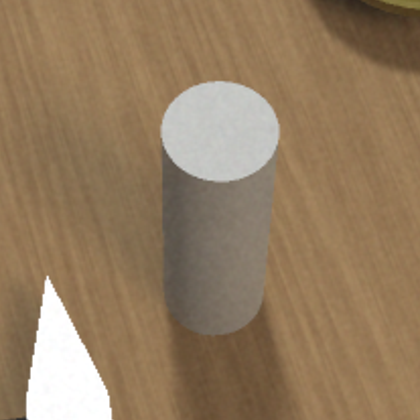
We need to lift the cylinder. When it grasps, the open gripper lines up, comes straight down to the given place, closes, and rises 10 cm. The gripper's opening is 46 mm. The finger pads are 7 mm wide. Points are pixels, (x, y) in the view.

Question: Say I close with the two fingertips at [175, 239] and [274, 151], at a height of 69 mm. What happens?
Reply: It's held firmly, and lifts cleanly.
